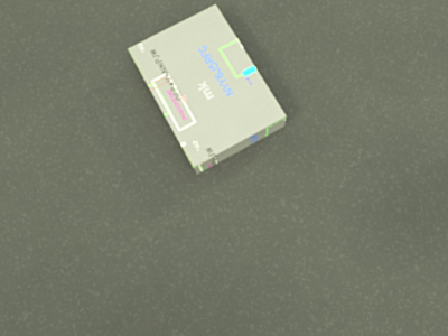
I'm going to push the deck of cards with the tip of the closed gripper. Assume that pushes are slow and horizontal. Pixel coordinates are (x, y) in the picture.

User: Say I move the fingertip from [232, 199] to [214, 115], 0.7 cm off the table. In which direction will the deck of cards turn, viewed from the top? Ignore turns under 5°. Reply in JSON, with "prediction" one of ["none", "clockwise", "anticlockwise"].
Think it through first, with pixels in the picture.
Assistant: In the picture, it goes mostly up.
The center of mass is at [206, 87].
The push's line passes through the center of mass.
Pushing up, through the center of mass, slides it with almost no turn.
Answer: {"prediction": "none"}
